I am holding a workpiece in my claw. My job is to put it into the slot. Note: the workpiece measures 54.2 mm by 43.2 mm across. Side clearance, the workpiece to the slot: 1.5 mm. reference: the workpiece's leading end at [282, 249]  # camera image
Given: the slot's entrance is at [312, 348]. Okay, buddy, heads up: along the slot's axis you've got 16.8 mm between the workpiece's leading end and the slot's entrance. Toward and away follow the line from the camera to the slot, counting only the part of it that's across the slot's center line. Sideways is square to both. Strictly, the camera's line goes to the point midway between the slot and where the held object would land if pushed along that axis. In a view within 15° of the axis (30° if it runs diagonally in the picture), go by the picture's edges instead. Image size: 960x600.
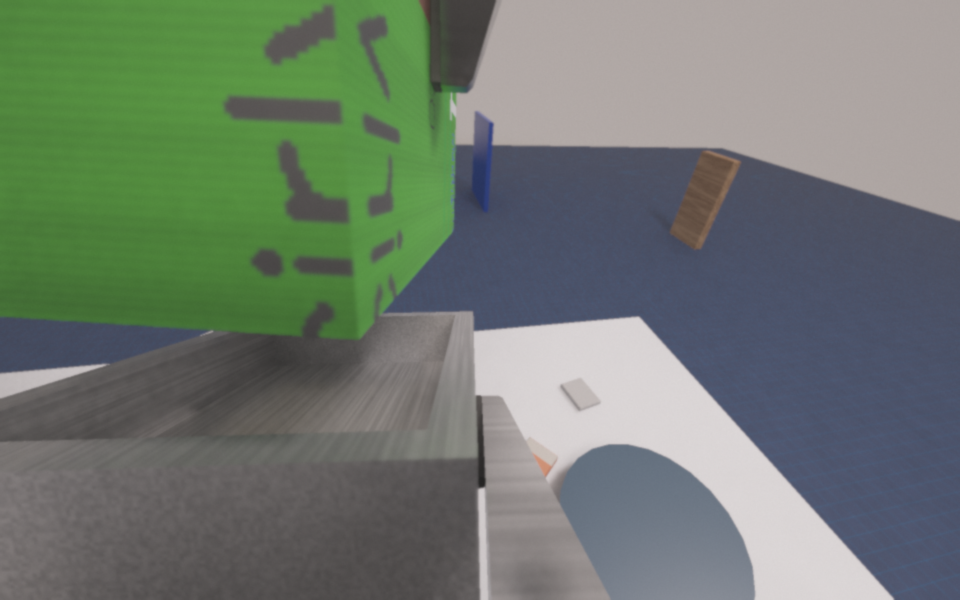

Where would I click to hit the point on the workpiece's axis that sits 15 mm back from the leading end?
[266, 135]

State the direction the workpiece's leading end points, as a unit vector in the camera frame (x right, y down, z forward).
[-0.05, 0.94, 0.33]

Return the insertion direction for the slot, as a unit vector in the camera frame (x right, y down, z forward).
[0.02, 0.99, 0.14]

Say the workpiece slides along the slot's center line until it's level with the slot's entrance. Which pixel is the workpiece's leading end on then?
[293, 360]

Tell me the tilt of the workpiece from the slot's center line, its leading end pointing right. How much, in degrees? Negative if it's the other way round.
+2

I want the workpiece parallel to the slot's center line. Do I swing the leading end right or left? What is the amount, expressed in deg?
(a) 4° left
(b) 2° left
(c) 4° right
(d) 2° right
b

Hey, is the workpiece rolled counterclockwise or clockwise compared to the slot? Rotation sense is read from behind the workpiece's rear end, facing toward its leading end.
Clockwise

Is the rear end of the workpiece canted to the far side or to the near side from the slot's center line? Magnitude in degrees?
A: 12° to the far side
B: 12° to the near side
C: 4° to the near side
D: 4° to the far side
B

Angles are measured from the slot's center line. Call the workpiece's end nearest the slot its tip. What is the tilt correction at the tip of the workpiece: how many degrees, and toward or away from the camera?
12° toward the camera

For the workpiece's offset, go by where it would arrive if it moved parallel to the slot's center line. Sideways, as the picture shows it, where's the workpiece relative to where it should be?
Too far left

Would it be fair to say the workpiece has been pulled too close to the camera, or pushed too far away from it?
pulled

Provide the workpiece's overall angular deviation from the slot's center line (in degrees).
12°
